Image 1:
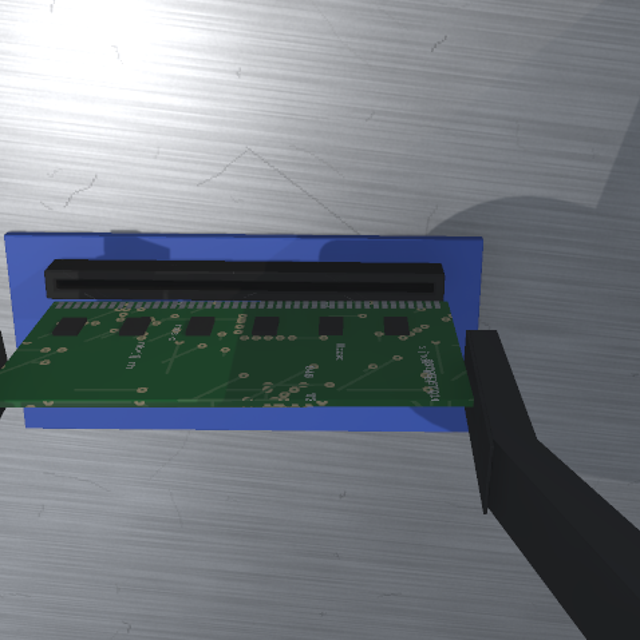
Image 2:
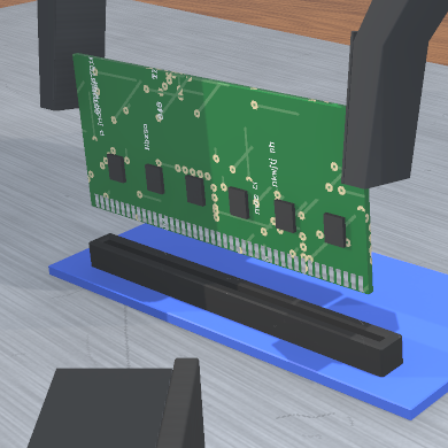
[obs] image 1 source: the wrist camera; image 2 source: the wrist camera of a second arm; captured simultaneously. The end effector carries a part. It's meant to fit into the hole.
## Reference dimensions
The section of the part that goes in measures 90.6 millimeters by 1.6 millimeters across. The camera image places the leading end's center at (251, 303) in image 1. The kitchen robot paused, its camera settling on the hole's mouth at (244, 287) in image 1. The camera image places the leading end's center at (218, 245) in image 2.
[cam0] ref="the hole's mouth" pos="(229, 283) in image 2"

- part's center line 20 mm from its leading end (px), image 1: (240, 346)
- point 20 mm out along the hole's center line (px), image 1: (233, 326)
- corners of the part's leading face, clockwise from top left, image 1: (64, 301), (437, 300), (437, 306), (64, 307)
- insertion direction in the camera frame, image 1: [0.00, -0.27, 0.96]
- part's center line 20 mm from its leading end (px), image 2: (211, 165)
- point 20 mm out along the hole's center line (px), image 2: (222, 205)
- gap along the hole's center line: 9.3 mm
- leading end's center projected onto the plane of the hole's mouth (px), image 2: (221, 280)
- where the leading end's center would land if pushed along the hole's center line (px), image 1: (255, 286)
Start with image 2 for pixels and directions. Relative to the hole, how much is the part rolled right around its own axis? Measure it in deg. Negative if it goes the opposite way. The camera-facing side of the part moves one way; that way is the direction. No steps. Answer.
+1
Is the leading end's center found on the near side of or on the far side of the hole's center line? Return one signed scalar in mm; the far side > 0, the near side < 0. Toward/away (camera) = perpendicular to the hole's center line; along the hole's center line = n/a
+1.8
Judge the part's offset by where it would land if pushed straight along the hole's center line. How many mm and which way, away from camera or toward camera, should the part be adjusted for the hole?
1.8 mm toward the camera.
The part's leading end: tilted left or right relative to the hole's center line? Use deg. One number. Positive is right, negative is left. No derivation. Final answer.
0
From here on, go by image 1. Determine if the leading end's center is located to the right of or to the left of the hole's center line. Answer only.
right
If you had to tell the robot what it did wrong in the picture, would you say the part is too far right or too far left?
I'd say it's too far right.
